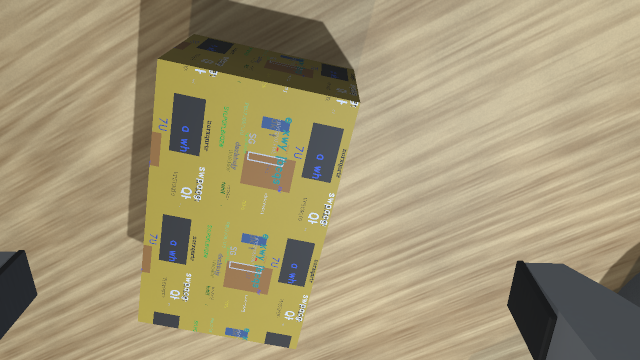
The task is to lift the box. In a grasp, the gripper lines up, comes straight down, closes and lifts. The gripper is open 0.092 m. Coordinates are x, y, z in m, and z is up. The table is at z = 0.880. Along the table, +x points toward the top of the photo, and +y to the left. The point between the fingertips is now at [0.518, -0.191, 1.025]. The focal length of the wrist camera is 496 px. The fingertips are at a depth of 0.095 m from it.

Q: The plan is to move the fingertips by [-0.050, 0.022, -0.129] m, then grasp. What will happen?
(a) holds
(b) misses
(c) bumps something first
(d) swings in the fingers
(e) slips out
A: a

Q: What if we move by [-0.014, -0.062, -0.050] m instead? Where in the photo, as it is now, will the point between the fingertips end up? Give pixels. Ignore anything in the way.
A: [504, 214]

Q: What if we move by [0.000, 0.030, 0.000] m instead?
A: [117, 276]

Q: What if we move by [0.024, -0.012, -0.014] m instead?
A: [336, 134]

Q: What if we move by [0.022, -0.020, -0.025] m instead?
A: [370, 123]
